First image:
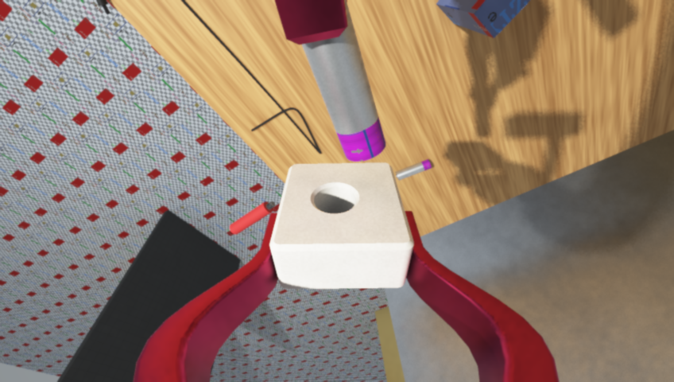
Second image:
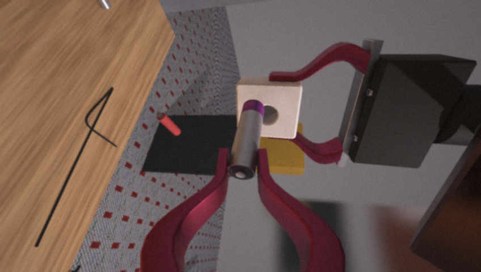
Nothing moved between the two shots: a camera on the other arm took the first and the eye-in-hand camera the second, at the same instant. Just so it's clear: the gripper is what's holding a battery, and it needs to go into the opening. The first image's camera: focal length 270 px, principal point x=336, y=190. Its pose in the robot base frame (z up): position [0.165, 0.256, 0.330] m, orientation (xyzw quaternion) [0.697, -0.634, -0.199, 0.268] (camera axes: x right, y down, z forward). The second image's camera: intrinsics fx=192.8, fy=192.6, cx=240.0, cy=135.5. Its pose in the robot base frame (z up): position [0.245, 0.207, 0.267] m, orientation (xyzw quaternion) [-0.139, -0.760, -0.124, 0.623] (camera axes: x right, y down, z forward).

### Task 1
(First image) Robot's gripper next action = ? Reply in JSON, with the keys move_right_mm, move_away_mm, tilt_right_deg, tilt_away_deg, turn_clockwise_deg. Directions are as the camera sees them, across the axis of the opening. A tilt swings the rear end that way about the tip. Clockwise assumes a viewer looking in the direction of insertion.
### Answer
{"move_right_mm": -10.4, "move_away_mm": -8.8, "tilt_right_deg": 19, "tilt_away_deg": 1, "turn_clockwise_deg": 0}
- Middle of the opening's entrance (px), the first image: x=334, y=197
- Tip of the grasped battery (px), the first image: x=365, y=149
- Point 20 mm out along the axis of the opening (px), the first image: x=333, y=145
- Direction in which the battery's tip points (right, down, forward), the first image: [0.34, 0.74, 0.58]
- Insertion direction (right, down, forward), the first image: [0.02, 0.79, 0.61]
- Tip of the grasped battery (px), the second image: x=253, y=107
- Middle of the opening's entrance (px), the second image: x=267, y=115
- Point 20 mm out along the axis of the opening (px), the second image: x=264, y=127
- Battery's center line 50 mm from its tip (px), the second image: x=240, y=173
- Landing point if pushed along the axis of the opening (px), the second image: x=256, y=100
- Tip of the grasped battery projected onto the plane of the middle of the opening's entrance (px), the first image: x=364, y=182
